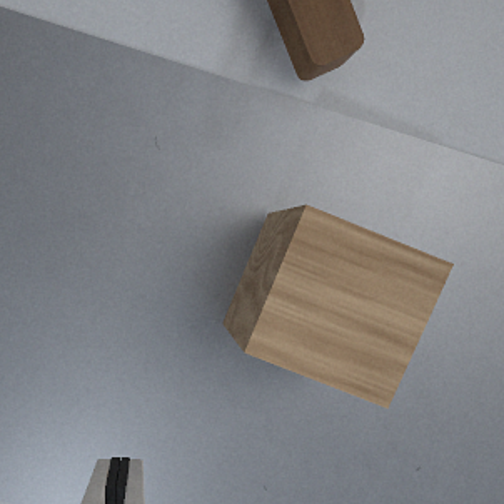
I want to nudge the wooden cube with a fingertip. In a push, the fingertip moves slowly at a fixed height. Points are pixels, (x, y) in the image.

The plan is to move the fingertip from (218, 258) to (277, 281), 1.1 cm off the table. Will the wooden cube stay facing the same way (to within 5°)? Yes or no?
Yes
